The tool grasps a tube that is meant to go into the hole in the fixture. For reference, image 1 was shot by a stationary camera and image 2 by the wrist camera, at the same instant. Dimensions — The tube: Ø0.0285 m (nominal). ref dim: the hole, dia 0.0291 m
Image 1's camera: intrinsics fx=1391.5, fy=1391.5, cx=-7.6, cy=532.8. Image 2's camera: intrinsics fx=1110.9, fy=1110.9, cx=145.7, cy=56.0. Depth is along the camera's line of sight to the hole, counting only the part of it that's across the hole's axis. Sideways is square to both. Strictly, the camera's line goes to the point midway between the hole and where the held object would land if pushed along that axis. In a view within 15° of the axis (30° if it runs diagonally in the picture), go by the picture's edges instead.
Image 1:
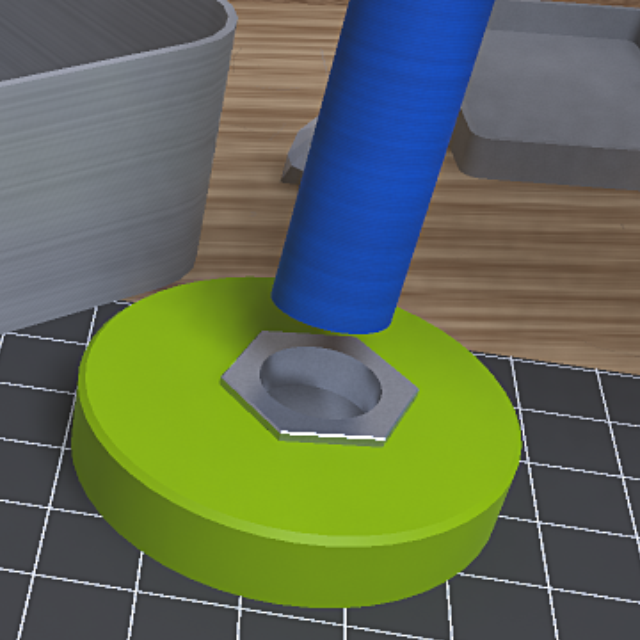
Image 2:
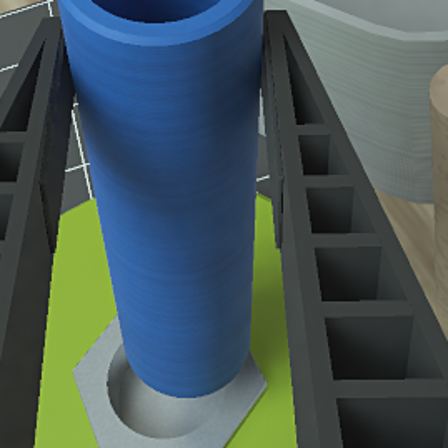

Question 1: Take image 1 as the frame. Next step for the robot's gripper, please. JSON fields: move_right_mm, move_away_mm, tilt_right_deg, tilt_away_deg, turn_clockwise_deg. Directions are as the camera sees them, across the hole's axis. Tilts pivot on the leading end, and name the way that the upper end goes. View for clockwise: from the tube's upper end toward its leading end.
{"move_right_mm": 2.0, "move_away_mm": -8.1, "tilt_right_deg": -2, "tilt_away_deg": -9, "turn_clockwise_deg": 0}
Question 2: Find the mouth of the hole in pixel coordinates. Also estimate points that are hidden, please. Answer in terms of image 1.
(320, 381)
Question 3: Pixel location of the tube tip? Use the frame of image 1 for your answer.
(330, 306)
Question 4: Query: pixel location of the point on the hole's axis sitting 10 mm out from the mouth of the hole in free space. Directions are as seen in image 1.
(329, 347)
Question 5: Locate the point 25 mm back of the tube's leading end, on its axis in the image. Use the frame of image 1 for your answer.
(360, 205)
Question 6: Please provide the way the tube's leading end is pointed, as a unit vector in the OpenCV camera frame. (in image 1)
[-0.13, 0.82, 0.55]
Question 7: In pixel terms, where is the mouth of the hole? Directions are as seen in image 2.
(166, 377)
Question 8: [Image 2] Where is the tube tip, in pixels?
(186, 335)
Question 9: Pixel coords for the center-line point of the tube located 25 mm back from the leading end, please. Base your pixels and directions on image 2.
(183, 287)
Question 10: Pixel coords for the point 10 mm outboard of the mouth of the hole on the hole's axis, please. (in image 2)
(157, 360)
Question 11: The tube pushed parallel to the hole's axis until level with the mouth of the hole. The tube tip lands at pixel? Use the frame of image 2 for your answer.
(199, 363)
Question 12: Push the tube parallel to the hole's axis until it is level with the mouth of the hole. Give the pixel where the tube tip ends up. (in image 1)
(316, 361)
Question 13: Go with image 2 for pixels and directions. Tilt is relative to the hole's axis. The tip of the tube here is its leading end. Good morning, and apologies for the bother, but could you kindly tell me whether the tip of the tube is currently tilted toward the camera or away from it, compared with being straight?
Away
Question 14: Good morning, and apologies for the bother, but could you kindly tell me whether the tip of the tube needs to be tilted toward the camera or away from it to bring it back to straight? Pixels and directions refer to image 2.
Toward
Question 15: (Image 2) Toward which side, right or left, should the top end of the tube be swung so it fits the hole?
left
